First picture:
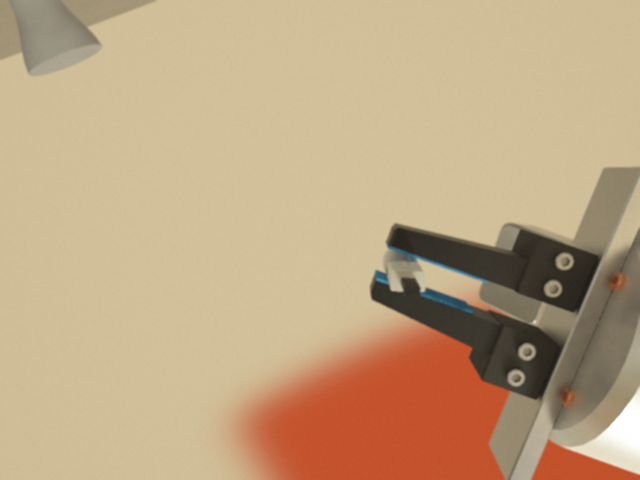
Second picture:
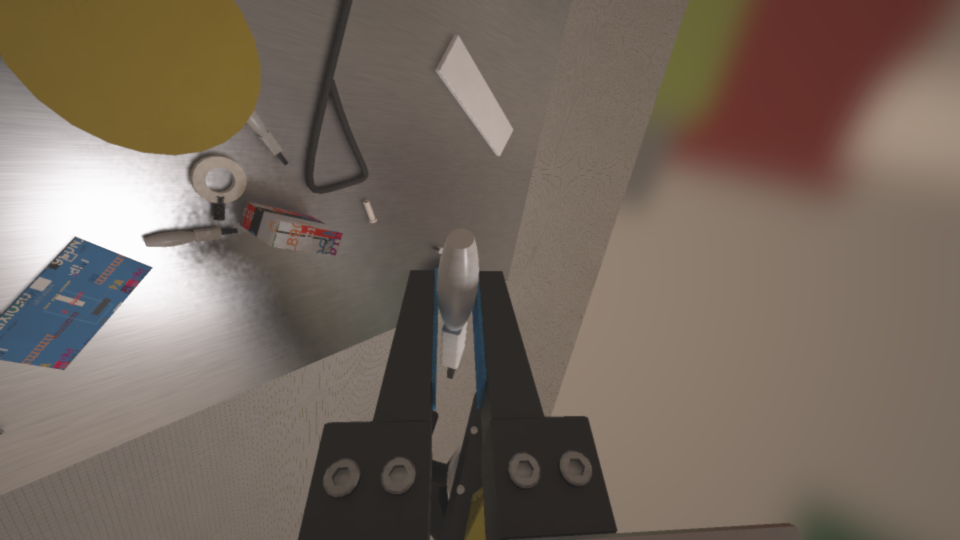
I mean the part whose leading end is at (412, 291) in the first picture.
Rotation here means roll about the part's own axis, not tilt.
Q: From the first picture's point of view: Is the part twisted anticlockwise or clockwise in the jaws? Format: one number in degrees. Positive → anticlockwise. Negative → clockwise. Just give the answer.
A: 18
